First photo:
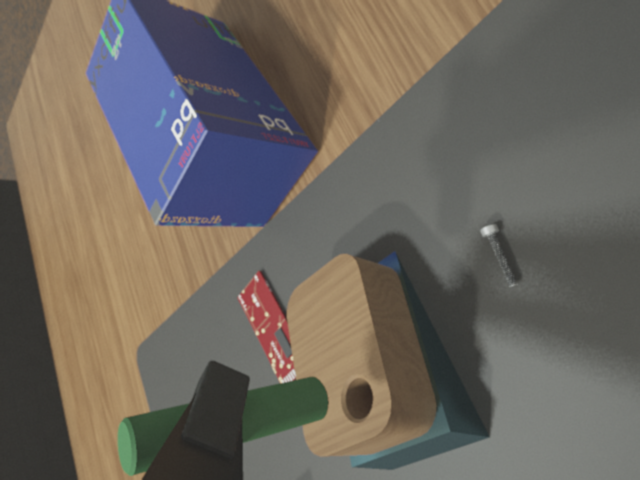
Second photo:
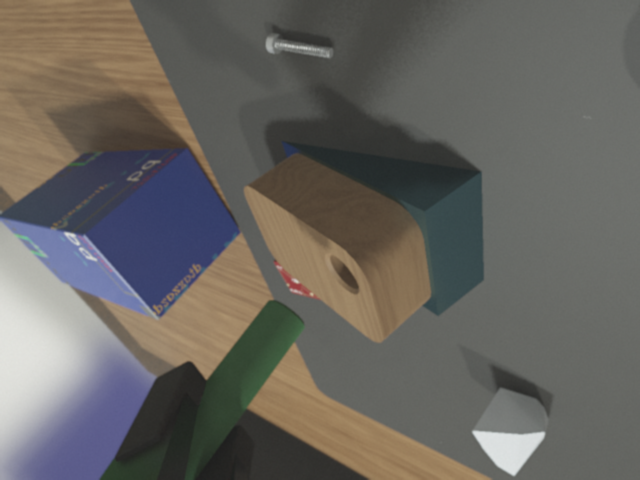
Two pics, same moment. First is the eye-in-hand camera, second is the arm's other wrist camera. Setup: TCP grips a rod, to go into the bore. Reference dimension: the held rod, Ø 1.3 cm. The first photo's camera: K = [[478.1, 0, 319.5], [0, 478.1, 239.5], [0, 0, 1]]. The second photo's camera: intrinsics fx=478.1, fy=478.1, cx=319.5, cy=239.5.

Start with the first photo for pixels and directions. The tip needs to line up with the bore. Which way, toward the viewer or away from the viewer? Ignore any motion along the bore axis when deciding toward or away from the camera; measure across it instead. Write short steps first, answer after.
The first photo: tip at x=317, y=397, bore at x=356, y=398
The second photo: tip at x=287, y=312, bore at x=341, y=274
Let g be the gap along the axis, d the offset away from the first photo's camera, and s the offset downward in the first photo
s ≈ 0.6 mm
In the first photo it looks 12.0 mm out along the axis: 0.72 g + 0.7 d = 12.0
In the second photo it looks 18.8 mm out along the axis: 0.94 g + 0.31 d - 0.11 s = 18.8
Solving: g = 21.8 mm, d = -5.3 mm
So: Away
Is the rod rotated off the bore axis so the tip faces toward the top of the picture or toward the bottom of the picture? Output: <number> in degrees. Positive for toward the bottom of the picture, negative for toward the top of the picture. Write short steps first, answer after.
Tip at x=317, y=397
50 mm back along its center line: x=152, y=440
If it were straight, that would be at x=158, y=388
The difference has a component of 53.2 px toward the bottom of the picture
At about 4.45 px/mm, that's 53.2 / 4.45 = 12.0 mm
Its tail end leans asin(12.0 / 50) = 14° that way, so its tip points toward the top of the picture
So: -14
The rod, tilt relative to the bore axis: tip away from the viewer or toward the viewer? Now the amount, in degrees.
Toward, 3°
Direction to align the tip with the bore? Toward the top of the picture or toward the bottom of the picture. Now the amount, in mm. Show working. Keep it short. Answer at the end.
Tip at x=317, y=397, bore at x=356, y=398
Gap along the axis ≈ 21.6 mm
Pushed straight in, it lands at x=367, y=400
Its miss has a component of 1.7 px toward the bottom of the picture
Scale that way ≈ 3.14 px/mm
Offset = 1.7 / 3.14 = 0.5 mm
So: Up, 0.5 mm
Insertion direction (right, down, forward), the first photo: [0.76, 0.24, 0.60]
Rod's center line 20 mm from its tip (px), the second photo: x=244, y=370
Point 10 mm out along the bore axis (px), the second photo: x=317, y=293
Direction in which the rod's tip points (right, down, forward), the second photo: [0.57, -0.73, 0.37]
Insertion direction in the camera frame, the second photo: [0.75, -0.57, 0.34]
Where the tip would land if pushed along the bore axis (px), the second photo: x=343, y=267
